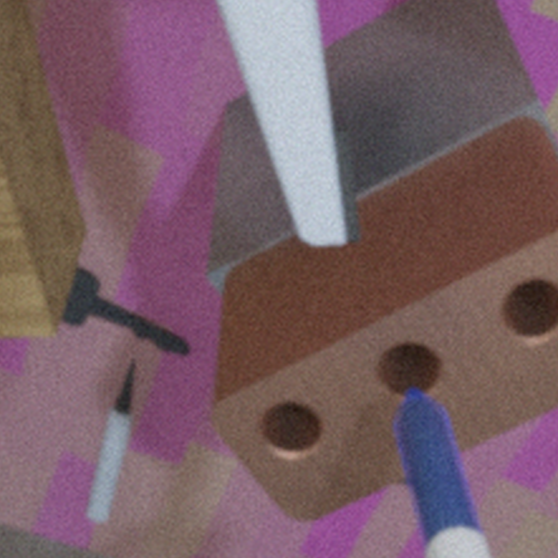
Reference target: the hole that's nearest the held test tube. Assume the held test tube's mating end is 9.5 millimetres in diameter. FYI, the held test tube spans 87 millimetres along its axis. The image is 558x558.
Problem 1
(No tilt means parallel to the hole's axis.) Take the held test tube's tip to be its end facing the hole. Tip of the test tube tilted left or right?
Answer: Left

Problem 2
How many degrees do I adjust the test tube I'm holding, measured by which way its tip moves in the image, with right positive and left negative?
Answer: 4.3°

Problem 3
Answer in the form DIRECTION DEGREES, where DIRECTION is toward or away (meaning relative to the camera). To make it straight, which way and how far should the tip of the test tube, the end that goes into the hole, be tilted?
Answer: away 1.6

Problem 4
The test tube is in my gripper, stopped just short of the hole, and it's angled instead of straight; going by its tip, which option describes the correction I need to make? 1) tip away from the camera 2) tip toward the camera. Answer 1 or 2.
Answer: 1
